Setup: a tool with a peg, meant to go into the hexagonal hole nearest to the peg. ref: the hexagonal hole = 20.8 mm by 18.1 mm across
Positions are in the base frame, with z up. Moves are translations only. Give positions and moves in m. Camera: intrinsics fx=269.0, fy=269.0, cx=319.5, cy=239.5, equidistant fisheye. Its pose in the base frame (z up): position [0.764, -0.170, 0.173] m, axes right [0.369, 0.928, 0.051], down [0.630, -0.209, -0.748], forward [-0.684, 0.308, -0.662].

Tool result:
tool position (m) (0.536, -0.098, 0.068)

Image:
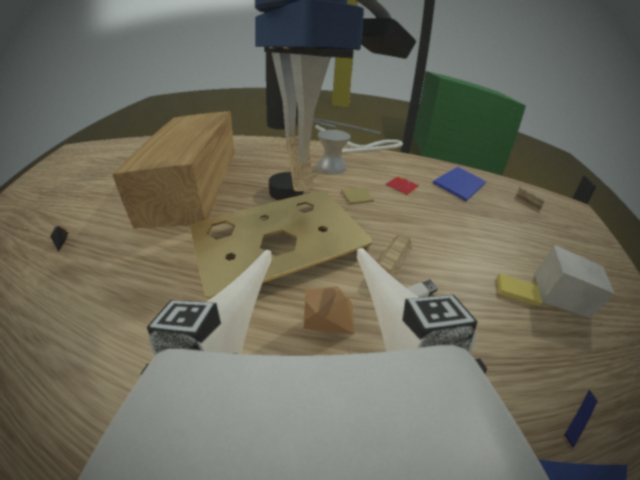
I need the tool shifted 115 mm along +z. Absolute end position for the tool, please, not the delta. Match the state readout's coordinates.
(0.536, -0.098, 0.183)
